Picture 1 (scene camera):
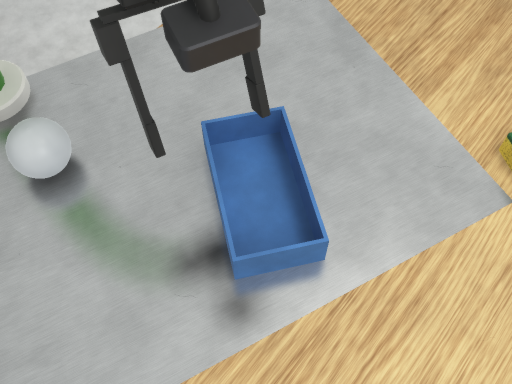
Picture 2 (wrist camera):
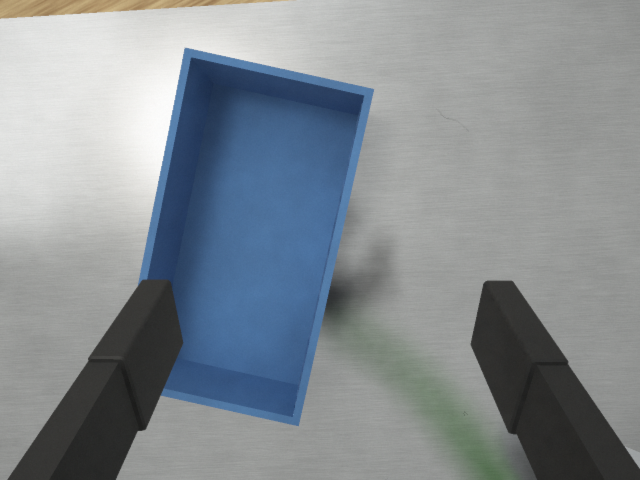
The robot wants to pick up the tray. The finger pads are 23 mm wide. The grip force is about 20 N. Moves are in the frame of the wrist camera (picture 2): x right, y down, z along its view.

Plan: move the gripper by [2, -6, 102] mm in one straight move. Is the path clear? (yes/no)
yes

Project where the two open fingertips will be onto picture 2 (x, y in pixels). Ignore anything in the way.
[242, 270] and [410, 271]

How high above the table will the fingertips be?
22 mm
